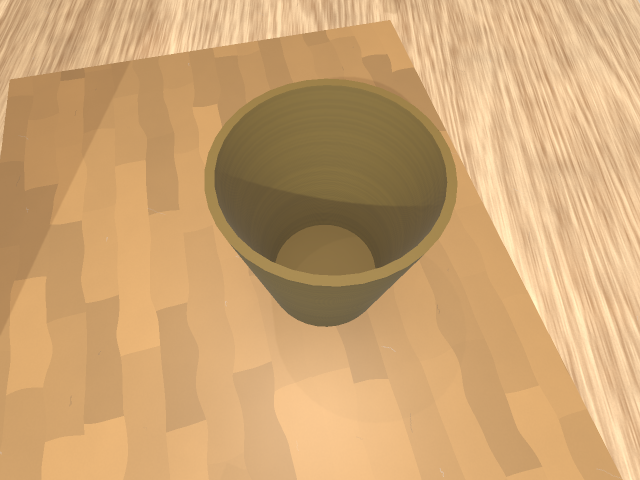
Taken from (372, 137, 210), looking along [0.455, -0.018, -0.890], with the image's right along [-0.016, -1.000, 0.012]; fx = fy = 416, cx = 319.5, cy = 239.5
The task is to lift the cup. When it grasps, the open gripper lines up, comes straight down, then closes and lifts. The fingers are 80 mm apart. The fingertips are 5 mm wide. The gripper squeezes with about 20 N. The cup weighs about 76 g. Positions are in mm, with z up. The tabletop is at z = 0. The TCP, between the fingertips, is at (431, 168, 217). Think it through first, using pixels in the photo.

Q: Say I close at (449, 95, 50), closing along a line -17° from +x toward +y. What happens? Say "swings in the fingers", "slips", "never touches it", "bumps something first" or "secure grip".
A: Open fingertips: (393, 338) and (426, 176)
Their height above the table: 50 mm
Way in: clear.
The fingers overlap it by 43 mm from their tips.
They meet a corner or a slope.
That's too steep for friction to hold.
Answer: slips
